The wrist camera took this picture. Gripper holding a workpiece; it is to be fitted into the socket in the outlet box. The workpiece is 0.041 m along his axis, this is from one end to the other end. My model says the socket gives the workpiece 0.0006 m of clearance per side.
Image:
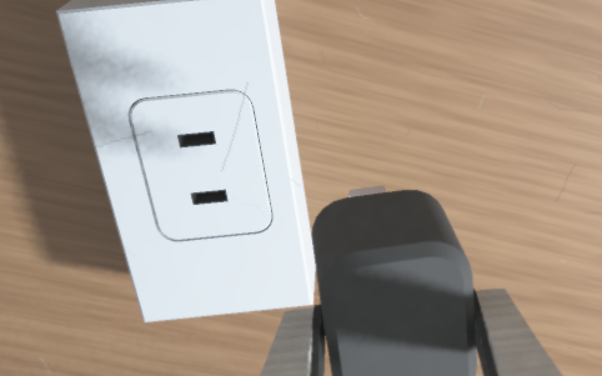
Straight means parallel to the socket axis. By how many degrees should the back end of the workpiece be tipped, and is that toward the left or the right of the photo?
5°, toward the left.
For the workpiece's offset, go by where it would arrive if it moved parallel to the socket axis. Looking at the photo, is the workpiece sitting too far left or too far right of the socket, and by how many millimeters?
Too far right, 33.2 mm
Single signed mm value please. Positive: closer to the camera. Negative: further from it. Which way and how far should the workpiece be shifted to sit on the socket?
-8.3
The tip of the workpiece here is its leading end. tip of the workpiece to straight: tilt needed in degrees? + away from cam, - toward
-2°
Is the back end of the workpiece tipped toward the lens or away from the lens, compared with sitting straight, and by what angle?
Toward the lens, 2°
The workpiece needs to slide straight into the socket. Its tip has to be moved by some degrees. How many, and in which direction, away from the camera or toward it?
2 degrees, toward the camera.
